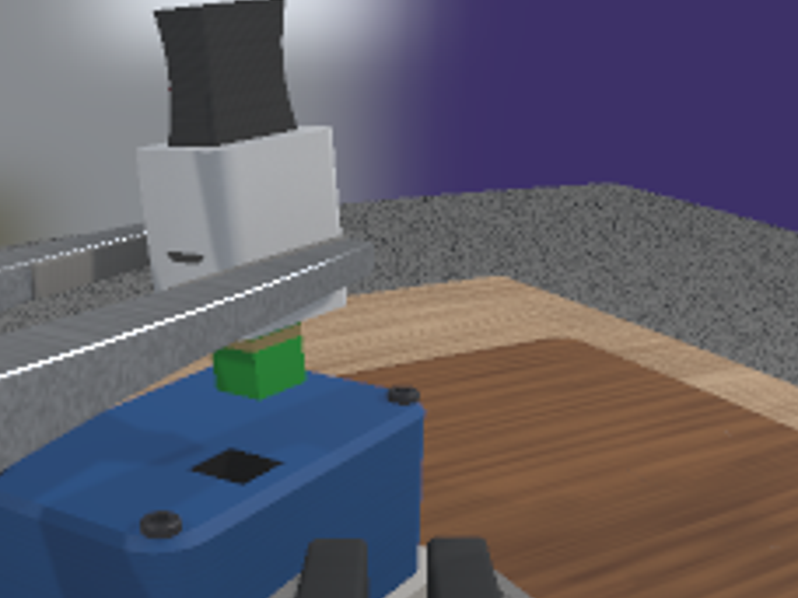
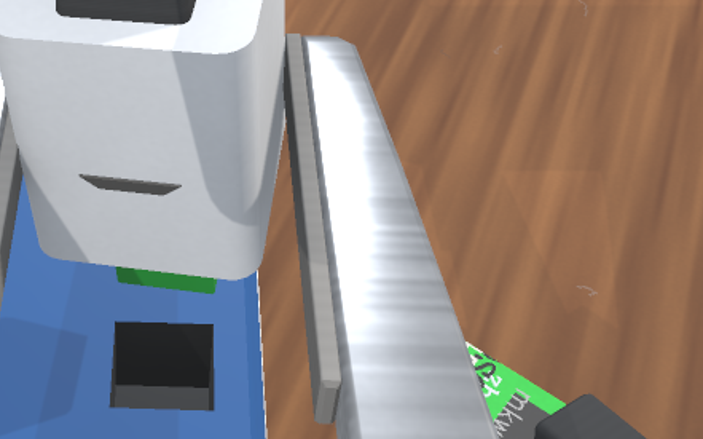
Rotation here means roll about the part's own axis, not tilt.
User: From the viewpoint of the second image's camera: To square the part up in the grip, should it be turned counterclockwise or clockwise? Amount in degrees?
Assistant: 10.2° counterclockwise
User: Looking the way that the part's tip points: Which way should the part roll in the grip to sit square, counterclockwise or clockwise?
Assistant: counterclockwise
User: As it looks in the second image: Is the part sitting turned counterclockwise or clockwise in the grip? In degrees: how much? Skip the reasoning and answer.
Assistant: 10.2° clockwise
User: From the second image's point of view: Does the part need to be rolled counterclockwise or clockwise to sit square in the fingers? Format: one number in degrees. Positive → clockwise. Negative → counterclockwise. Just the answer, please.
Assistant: -10.2
